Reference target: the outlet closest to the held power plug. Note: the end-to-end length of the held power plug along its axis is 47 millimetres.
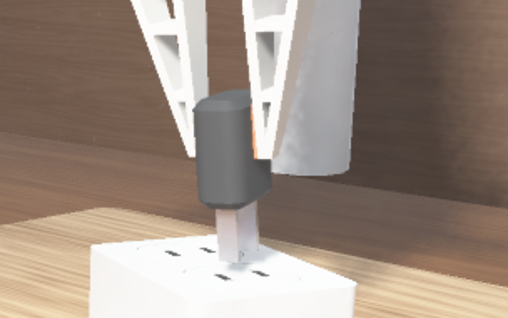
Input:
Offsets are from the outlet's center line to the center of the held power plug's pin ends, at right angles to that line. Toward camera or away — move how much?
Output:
4 mm toward the camera.

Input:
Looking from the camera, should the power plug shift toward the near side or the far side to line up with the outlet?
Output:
Near side

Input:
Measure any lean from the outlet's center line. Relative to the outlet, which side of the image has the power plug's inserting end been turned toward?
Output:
Right

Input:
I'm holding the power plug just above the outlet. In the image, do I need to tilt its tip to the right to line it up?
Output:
No

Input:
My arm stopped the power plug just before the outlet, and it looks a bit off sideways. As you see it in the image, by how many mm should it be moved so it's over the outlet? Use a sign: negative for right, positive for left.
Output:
-1 mm

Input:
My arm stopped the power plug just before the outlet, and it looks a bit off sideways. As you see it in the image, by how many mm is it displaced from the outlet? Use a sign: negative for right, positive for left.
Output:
+1 mm

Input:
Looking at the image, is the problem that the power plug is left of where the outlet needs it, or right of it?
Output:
It's left of it.

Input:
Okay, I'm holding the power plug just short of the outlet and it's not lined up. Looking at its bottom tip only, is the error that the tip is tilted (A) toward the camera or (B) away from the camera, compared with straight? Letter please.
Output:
B

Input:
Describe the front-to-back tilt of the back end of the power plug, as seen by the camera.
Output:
Leaning toward the camera
